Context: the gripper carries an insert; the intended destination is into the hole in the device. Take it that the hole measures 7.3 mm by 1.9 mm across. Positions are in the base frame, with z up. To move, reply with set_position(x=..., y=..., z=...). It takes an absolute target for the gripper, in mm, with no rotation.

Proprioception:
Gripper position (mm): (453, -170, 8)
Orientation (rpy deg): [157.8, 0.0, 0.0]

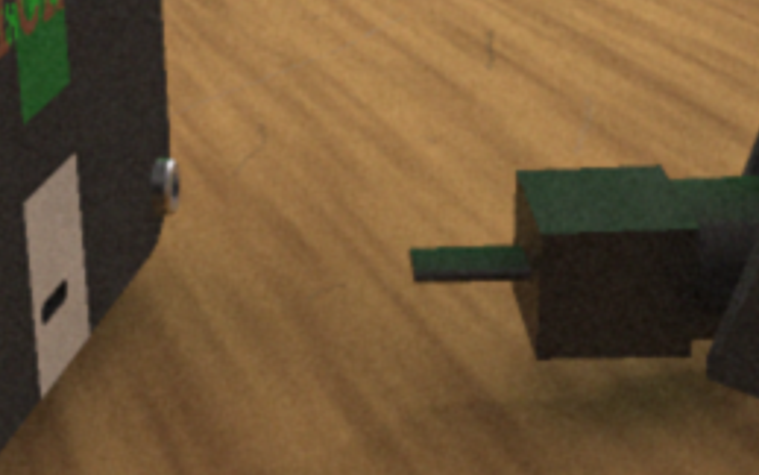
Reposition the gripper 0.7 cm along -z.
set_position(x=453, y=-170, z=1)
